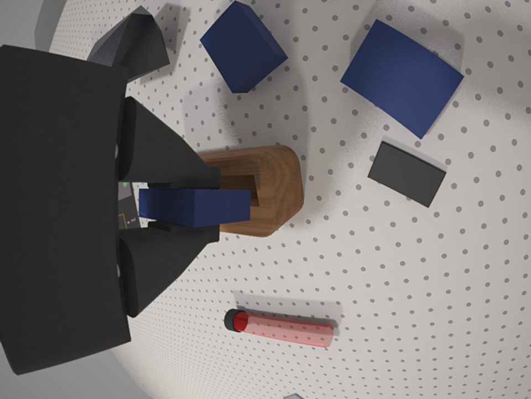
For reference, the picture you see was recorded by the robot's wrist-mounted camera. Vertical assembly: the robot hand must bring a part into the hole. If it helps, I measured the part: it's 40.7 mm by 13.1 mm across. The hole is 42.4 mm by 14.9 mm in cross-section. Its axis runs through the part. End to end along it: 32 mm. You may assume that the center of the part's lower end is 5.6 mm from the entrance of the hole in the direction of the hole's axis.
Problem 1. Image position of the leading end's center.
(217, 203)
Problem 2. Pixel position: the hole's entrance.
(221, 190)
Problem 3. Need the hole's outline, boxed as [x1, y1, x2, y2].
[190, 174, 259, 206]
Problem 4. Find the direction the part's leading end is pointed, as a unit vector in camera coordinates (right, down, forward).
[0.56, -0.03, 0.83]
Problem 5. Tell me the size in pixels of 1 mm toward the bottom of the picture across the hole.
2.0
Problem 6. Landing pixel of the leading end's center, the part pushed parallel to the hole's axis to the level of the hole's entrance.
(224, 199)
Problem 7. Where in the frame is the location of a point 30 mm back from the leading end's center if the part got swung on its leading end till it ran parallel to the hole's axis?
(169, 227)
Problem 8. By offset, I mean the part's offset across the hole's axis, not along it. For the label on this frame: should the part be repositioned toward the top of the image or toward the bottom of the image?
Top
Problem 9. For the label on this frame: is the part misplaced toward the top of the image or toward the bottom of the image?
Bottom
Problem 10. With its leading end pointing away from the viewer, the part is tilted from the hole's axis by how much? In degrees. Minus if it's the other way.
6
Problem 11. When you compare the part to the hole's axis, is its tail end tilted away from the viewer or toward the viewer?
Toward
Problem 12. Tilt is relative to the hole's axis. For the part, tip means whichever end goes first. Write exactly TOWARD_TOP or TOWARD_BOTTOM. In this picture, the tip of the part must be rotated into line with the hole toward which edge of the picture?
TOWARD_TOP
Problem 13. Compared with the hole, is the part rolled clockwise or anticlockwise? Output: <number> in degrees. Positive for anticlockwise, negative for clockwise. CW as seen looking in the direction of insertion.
0
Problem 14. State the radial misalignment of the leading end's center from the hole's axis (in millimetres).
4.6 mm
